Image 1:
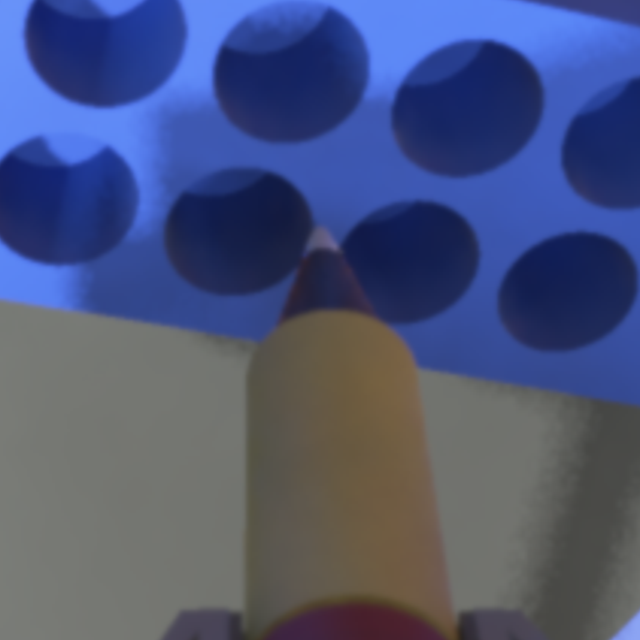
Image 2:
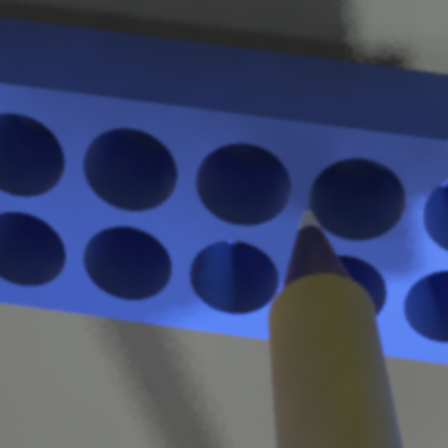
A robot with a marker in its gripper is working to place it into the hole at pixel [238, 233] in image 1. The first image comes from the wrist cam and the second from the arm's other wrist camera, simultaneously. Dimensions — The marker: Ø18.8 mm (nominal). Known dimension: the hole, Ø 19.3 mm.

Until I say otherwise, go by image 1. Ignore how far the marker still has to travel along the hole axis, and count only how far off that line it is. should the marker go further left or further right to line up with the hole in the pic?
further left
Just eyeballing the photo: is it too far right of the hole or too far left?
It's too far right.
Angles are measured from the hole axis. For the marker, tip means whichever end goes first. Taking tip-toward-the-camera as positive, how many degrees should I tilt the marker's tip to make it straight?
4 degrees
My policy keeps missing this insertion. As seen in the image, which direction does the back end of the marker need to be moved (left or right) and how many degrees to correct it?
Right, 7 degrees
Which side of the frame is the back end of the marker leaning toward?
Left
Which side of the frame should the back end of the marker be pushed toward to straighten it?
Right
